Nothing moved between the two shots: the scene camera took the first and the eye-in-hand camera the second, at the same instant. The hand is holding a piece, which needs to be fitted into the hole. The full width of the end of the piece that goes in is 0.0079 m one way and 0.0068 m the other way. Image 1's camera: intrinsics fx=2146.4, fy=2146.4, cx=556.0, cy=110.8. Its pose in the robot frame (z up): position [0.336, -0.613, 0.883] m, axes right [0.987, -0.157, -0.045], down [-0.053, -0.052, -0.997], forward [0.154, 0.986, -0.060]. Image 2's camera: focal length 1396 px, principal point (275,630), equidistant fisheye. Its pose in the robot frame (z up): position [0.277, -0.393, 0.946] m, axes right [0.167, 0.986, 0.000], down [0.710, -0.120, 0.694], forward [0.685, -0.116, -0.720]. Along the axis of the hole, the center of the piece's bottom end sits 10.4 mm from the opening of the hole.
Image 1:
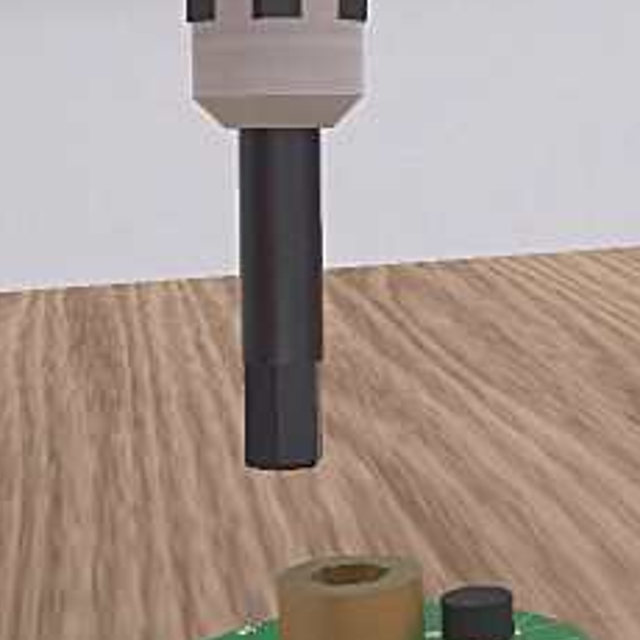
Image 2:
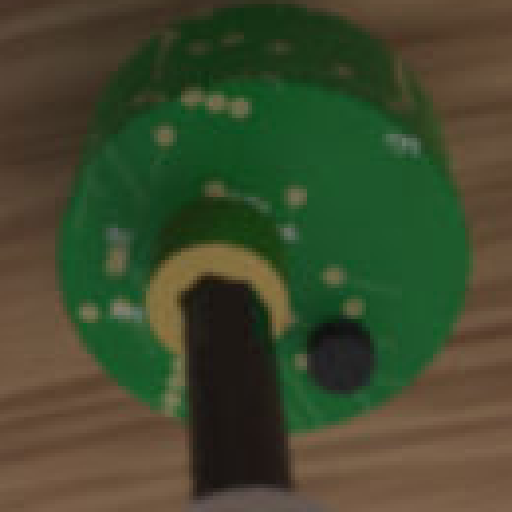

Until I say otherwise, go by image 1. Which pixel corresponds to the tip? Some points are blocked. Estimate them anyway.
(284,465)

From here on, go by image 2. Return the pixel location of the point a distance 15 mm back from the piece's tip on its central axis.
(235,408)

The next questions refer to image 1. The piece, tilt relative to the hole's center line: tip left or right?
left

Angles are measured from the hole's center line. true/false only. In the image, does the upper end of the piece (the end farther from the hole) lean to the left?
false

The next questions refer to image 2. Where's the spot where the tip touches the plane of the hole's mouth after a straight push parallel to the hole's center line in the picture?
(229,254)

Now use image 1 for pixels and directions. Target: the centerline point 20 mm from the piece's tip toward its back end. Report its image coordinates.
(281,255)

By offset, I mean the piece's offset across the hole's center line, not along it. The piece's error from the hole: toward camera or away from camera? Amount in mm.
Away from camera, 2.1 mm.

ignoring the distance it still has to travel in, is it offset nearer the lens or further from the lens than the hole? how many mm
further from the lens, 2.1 mm

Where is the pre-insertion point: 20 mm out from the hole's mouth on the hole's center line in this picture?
(338,365)

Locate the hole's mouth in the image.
(349,574)

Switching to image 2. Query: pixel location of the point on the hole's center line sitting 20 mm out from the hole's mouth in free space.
(208,424)

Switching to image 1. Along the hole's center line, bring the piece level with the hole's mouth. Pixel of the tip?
(289,572)

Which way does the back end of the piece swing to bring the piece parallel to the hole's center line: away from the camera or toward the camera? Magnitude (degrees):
4° toward

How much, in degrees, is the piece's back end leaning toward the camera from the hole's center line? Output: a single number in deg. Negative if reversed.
-4

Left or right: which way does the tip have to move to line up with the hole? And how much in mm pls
5.6 mm right

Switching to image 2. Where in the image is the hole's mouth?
(216,306)

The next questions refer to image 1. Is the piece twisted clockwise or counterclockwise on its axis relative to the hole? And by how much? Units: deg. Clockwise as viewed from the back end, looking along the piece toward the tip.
16° counterclockwise

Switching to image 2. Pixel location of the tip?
(226,309)
